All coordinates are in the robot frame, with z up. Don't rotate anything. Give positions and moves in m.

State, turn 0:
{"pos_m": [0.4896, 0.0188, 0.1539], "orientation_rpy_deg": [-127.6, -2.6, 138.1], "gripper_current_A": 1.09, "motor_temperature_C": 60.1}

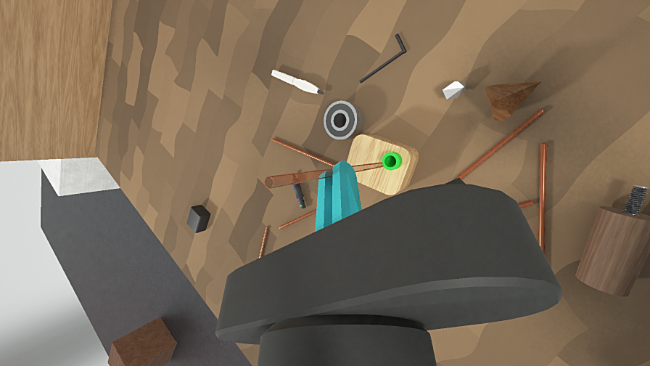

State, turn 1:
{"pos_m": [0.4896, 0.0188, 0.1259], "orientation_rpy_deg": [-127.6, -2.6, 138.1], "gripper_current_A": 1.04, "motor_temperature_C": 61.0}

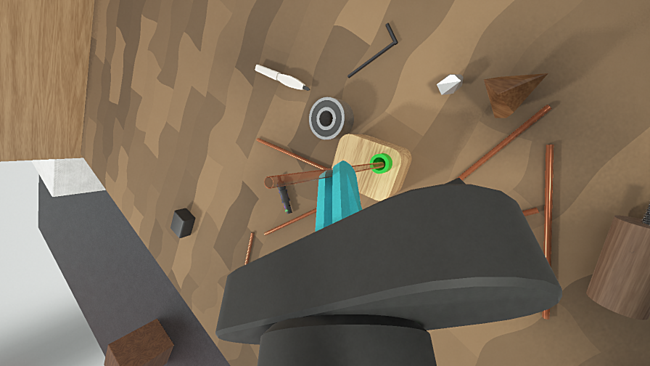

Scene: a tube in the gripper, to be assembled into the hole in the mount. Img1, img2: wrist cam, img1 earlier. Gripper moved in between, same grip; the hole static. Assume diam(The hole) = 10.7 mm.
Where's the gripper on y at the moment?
0.0188
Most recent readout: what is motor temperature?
61.0 C
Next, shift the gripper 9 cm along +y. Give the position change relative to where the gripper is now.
[0.0000, 0.0900, 0.0000]
